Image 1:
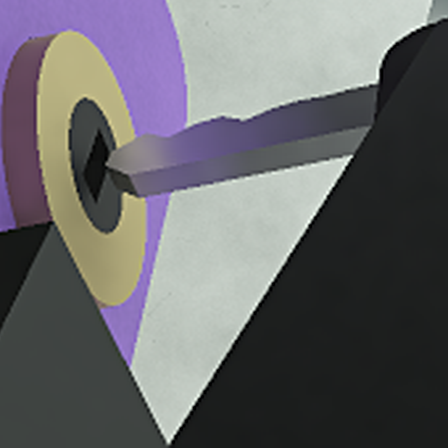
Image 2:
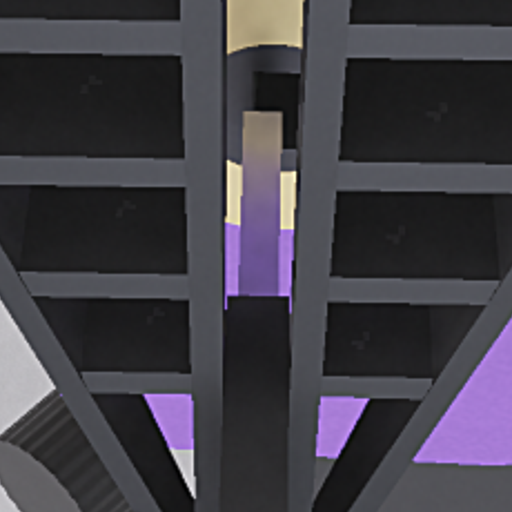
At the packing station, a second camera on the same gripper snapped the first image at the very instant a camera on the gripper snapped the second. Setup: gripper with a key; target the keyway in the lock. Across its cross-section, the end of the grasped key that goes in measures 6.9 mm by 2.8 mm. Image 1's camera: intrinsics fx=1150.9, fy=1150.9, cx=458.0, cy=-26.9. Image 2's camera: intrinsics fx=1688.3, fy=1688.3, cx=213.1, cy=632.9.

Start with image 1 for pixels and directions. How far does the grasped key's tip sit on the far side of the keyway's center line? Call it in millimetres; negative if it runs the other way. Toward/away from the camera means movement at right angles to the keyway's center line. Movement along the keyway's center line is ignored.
+0.5
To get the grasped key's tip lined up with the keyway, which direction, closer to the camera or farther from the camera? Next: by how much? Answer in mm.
0.5 mm closer
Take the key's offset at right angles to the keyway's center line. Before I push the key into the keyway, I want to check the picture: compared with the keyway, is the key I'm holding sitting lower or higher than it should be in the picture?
lower
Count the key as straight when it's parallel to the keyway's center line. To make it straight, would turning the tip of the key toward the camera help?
Yes
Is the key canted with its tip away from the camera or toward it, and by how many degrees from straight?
Tip away from the camera, 5°
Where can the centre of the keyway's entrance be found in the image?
(97, 165)
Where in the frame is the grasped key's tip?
(113, 170)
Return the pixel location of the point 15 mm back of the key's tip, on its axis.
(265, 139)
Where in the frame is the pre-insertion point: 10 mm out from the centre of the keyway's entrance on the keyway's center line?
(200, 142)
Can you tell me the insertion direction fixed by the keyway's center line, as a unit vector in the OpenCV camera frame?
[-0.98, 0.22, 0.01]
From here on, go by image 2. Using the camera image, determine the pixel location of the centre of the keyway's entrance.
(275, 111)
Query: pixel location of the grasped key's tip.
(262, 122)
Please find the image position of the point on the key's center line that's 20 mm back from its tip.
(257, 315)
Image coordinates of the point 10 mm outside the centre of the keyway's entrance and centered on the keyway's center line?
(268, 210)
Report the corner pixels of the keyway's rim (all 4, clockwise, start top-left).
(252, 70), (300, 72), (297, 149), (251, 147)
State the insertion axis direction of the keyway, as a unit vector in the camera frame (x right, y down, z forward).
[0.07, -0.87, 0.48]
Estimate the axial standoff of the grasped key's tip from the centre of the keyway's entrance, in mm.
1.3
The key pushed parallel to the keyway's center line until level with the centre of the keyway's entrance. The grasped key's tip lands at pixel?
(263, 110)
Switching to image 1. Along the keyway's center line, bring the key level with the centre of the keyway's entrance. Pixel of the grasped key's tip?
(100, 173)
